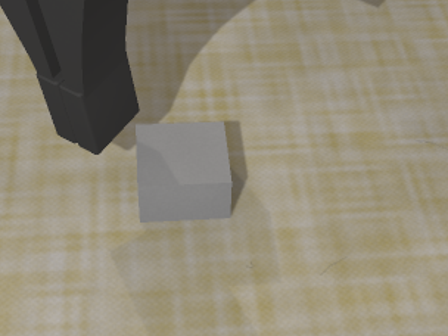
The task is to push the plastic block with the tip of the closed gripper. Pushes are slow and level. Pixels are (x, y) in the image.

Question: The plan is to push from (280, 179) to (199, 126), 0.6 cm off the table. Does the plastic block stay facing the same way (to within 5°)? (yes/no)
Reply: no
